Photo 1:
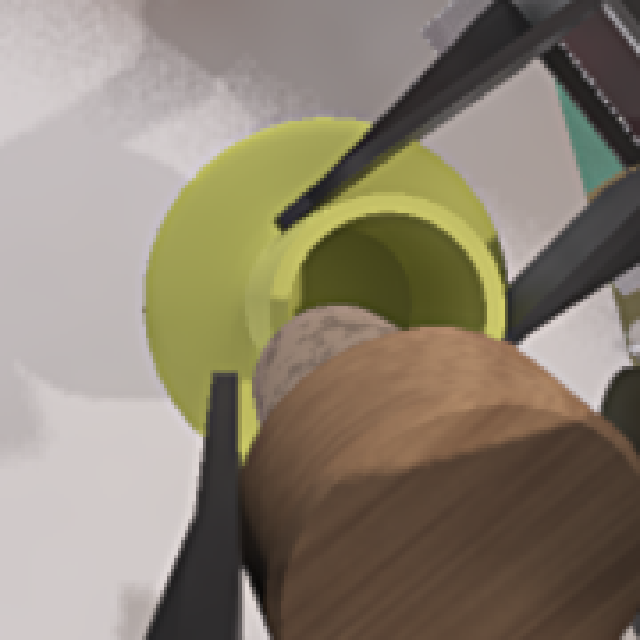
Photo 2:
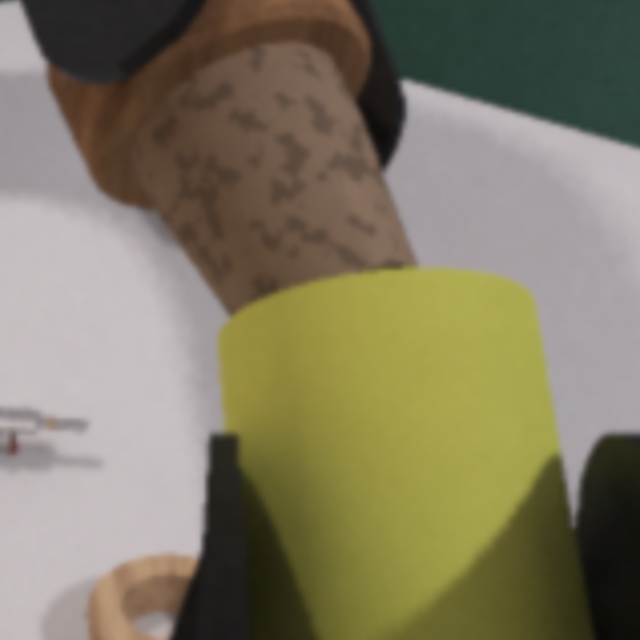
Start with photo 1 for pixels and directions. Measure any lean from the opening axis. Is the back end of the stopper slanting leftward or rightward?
It slants rightward.

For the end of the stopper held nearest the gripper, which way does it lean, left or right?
right

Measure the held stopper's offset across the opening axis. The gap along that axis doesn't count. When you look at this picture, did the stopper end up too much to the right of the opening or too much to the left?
left

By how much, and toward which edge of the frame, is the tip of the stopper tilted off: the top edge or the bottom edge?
18° toward the top edge

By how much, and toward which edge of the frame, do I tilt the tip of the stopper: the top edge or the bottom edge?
18° toward the bottom edge

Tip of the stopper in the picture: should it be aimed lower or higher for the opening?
lower

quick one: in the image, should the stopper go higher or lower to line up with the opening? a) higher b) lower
a
